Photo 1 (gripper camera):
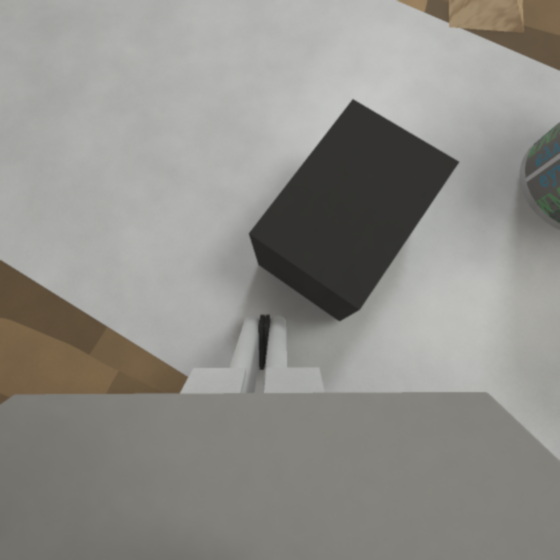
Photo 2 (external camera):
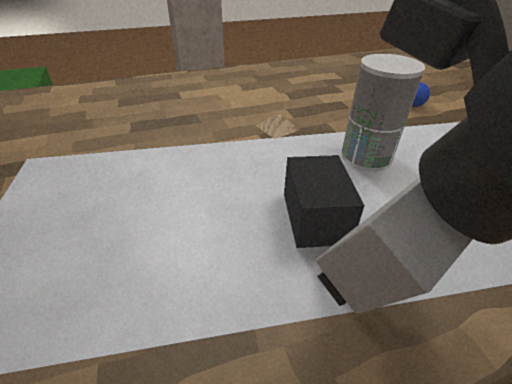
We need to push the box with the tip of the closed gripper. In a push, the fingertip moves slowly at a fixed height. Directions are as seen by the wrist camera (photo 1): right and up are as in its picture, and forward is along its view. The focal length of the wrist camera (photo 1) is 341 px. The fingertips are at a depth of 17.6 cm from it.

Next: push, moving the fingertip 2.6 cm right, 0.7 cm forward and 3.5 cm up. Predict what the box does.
It slides along with almost no turn.

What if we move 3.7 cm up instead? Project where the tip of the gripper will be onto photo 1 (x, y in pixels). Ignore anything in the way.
(265, 264)

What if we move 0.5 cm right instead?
(274, 335)

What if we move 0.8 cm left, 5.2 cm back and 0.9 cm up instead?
(238, 333)

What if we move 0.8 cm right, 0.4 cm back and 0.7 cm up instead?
(280, 322)
